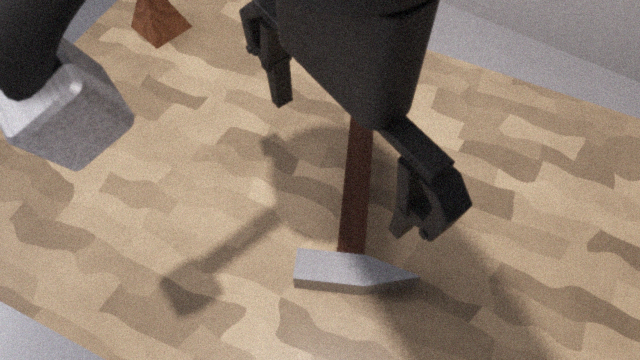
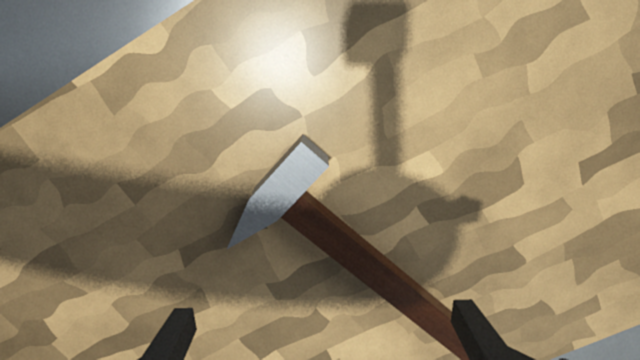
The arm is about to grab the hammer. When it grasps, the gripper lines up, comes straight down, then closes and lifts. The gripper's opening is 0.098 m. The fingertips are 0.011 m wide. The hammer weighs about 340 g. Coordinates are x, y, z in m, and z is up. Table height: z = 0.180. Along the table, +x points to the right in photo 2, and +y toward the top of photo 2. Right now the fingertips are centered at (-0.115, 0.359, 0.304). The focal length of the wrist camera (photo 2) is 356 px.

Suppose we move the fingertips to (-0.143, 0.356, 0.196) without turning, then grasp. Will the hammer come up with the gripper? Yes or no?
Yes
